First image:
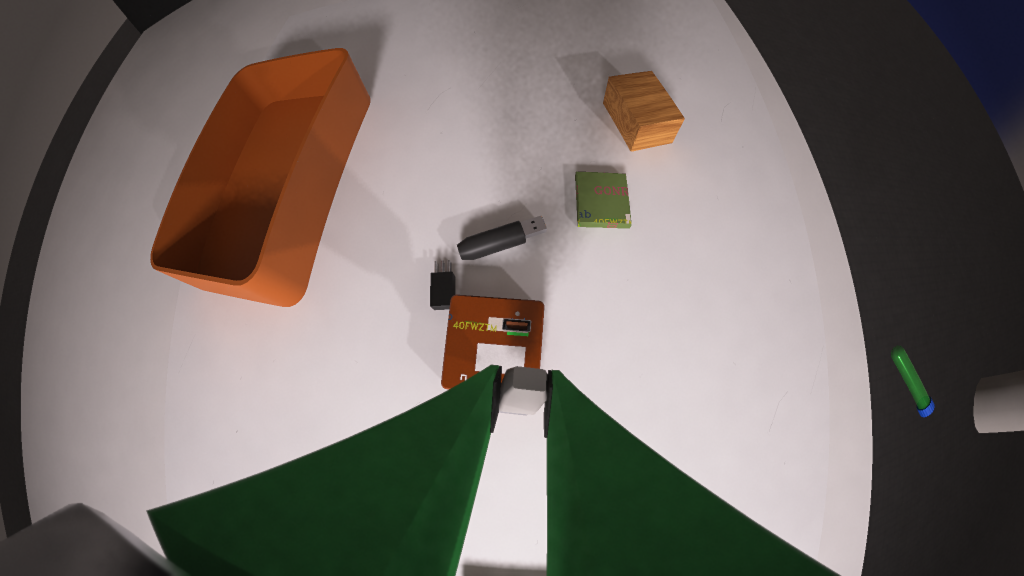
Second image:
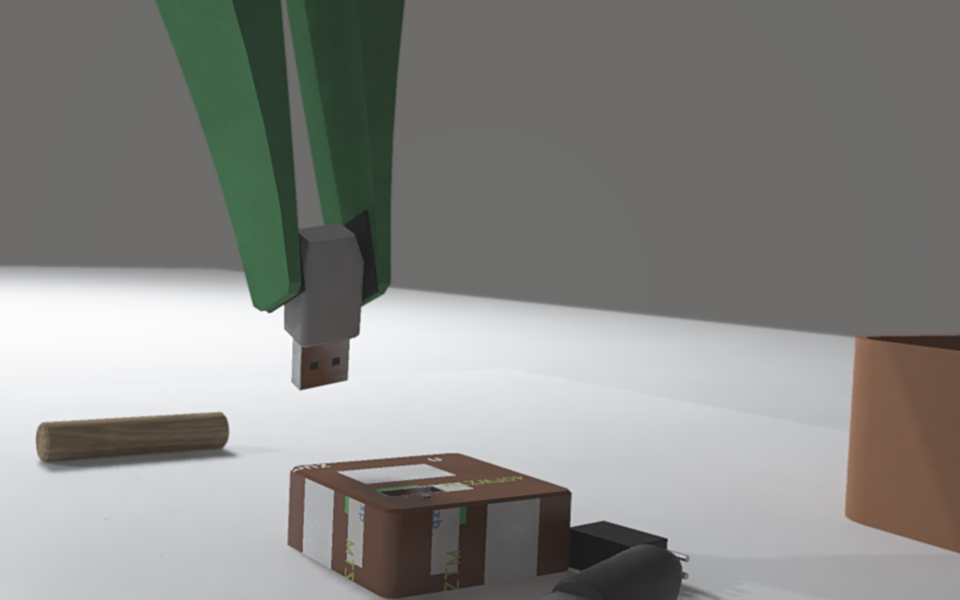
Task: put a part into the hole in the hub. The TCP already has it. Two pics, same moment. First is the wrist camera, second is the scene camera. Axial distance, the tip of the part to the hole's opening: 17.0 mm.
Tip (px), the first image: [512, 408]
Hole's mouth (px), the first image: [516, 325]
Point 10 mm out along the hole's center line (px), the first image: [515, 321]
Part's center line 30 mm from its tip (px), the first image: [526, 384]
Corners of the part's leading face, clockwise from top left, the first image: [498, 401], [527, 405], [527, 415], [497, 412]
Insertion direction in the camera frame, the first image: [0.04, 0.27, 0.96]
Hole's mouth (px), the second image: [411, 491]
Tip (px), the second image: [319, 382]
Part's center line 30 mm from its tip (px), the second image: [324, 257]
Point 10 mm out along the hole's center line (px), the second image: [413, 441]
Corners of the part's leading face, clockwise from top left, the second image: [290, 382], [339, 372], [348, 381], [299, 391]
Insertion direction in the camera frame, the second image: [-0.04, 1.00, 0.05]
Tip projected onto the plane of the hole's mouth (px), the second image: [317, 457]
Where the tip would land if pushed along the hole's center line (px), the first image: [514, 407]
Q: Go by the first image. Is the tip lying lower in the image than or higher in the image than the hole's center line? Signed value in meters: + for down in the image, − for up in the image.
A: +0.0373
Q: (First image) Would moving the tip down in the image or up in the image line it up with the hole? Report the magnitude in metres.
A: Up, 0.0373 m
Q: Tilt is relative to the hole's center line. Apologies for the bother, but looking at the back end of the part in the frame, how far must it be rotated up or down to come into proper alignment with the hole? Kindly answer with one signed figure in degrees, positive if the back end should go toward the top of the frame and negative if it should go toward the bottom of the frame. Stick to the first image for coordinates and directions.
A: -18°
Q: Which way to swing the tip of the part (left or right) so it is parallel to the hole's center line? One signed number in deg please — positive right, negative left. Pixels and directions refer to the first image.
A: +11
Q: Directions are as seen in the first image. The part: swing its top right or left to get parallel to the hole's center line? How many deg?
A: Left, 11 degrees
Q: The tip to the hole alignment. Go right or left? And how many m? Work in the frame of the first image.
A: Right, 0.0012 m
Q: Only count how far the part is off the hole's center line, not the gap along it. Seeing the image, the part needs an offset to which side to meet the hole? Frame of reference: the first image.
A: The right
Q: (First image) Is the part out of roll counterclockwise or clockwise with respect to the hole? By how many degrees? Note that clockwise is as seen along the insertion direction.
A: 0 degrees
